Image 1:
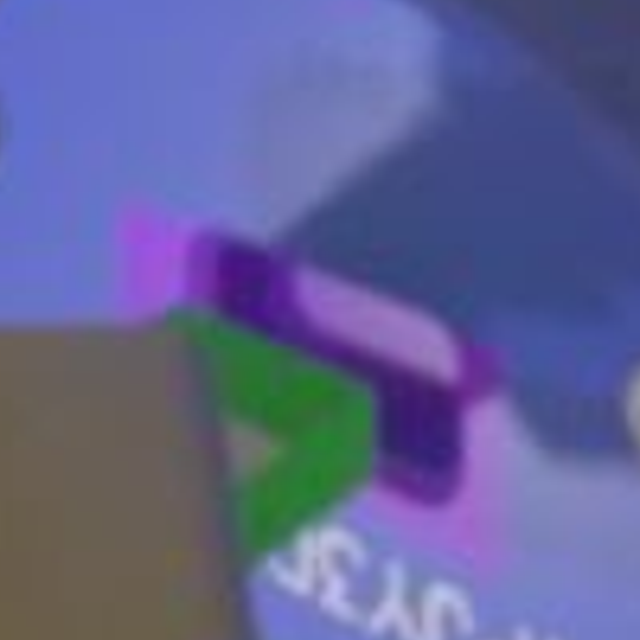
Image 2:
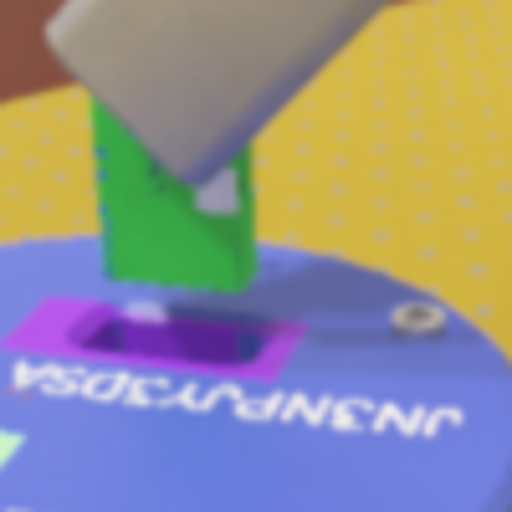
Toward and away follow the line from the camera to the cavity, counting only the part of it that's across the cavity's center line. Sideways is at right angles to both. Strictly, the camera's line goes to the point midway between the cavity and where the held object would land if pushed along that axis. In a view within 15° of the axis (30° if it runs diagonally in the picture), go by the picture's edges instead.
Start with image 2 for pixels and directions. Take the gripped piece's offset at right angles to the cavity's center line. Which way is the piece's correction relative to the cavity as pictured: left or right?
Left

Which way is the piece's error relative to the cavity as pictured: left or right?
Right

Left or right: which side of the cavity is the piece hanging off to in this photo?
right
